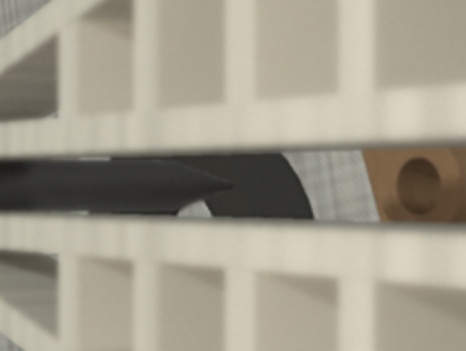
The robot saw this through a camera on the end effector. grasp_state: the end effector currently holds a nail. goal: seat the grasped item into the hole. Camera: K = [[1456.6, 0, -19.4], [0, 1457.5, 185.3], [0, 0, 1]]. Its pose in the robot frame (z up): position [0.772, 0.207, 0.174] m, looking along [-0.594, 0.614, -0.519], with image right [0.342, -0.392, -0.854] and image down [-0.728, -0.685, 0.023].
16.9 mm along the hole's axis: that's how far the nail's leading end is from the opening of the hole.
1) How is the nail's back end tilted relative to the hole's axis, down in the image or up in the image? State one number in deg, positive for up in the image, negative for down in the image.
1.4
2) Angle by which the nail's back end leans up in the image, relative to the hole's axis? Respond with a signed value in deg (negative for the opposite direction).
1.4
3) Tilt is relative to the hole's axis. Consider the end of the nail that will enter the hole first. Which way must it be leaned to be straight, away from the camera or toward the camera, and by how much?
Away from the camera, 2.4°
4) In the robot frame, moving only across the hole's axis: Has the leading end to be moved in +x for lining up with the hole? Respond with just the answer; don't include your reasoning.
yes
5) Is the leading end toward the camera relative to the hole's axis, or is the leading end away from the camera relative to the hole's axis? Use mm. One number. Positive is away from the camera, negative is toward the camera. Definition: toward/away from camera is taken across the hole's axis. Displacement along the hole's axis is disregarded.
8.7
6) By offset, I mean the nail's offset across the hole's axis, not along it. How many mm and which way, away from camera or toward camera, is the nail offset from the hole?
8.7 mm away from the camera.
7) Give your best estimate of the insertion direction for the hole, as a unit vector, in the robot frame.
[0.00, 0.00, -1.00]
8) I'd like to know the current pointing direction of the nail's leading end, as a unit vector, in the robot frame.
[0.01, -0.05, -1.00]
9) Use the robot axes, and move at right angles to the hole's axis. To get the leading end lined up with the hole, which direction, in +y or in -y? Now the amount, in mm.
-y, 6.6 mm
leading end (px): (231, 185)
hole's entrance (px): (418, 186)
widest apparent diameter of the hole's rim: 58 px
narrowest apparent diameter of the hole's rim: 45 px
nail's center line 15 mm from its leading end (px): (105, 185)
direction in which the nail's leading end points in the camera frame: [0.88, 0.00, 0.48]
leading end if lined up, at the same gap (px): (293, 190)
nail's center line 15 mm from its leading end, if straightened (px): (108, 189)
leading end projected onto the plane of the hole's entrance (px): (354, 182)
